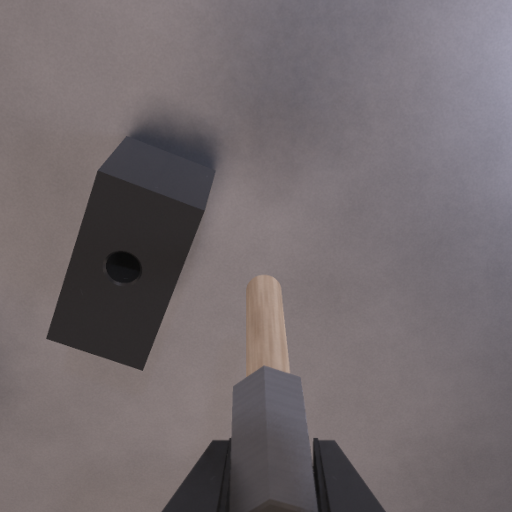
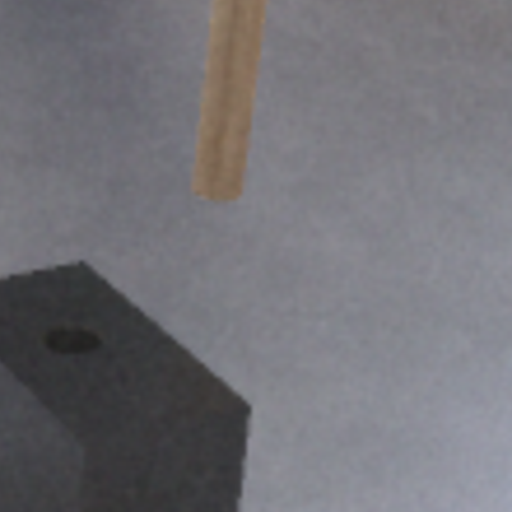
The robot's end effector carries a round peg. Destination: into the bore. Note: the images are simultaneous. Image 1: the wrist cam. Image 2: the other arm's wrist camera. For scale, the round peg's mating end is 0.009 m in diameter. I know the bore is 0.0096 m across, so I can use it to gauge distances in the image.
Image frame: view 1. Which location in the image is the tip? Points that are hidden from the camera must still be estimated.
(263, 289)

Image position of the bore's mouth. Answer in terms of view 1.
(122, 268)

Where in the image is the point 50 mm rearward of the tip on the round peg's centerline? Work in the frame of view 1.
(270, 414)

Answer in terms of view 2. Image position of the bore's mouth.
(72, 338)

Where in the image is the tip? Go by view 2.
(216, 193)

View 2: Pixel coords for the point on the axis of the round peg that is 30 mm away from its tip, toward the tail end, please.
(236, 31)

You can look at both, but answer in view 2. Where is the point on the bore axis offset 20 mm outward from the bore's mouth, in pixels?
(77, 227)

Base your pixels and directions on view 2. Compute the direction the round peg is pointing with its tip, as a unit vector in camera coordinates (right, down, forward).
[-0.08, 0.80, 0.60]

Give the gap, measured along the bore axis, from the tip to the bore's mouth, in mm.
13.7 mm

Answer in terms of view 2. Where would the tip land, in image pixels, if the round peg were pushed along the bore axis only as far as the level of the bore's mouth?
(210, 262)

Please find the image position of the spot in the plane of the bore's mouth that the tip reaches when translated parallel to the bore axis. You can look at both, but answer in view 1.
(264, 266)

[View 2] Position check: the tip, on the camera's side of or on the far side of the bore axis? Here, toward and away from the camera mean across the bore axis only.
Far side

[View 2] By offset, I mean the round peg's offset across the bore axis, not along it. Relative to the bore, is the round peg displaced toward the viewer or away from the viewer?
Away from the viewer

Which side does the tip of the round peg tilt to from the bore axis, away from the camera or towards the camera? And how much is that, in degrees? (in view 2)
Towards, 1°

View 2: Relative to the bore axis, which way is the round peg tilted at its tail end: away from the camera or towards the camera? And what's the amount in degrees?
Away, 1°

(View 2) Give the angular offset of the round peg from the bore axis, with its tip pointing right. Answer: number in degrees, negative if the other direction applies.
-2

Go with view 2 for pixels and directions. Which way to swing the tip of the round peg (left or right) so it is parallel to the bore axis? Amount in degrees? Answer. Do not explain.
Right, 2°
